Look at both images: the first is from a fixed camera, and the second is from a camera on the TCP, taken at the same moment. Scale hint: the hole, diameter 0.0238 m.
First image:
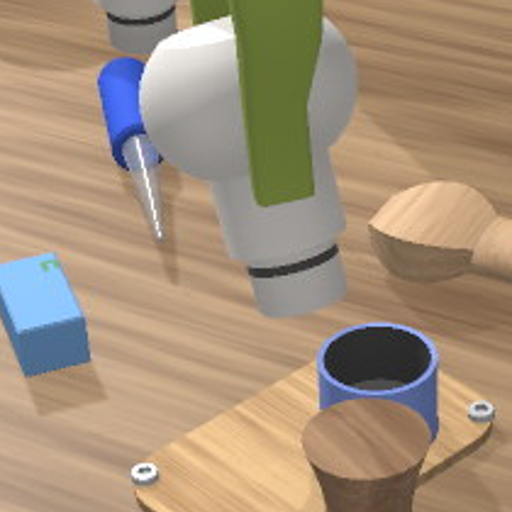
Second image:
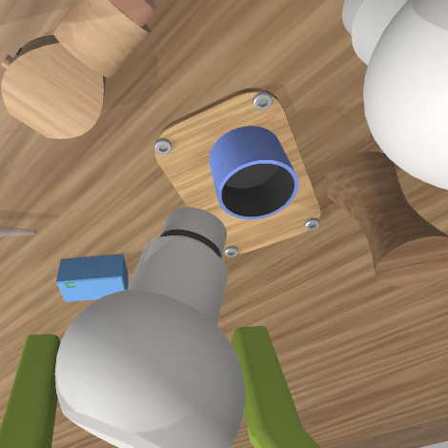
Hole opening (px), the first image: (377, 358)
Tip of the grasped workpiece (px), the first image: (304, 301)
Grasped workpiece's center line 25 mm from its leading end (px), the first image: (276, 196)
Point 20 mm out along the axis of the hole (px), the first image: (374, 283)
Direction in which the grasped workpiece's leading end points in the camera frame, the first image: [0.25, 0.93, 0.28]
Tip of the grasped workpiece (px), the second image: (196, 226)
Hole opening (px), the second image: (257, 191)
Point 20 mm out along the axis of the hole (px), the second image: (274, 238)
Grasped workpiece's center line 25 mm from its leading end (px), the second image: (175, 291)
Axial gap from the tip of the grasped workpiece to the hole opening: 4 mm
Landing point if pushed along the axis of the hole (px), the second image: (195, 217)
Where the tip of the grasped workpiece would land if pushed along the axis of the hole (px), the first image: (305, 317)

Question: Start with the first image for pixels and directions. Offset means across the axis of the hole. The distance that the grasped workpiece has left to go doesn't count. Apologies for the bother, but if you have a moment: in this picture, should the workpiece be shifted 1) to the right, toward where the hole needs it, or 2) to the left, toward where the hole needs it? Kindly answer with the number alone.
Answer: 1

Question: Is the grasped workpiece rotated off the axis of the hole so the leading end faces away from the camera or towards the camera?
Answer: Towards

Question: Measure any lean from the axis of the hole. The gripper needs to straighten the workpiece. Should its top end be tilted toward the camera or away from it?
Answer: toward

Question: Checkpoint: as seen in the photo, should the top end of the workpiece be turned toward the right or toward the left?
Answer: right

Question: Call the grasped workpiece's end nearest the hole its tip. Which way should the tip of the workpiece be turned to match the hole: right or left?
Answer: Left

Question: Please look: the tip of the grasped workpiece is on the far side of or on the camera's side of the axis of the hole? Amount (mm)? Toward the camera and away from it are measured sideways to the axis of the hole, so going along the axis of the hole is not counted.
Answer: 17 mm to the far side

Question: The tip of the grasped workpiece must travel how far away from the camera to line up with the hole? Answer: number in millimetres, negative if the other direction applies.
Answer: -17

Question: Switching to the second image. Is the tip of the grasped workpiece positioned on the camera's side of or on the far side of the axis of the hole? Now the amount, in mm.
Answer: 5 mm to the far side
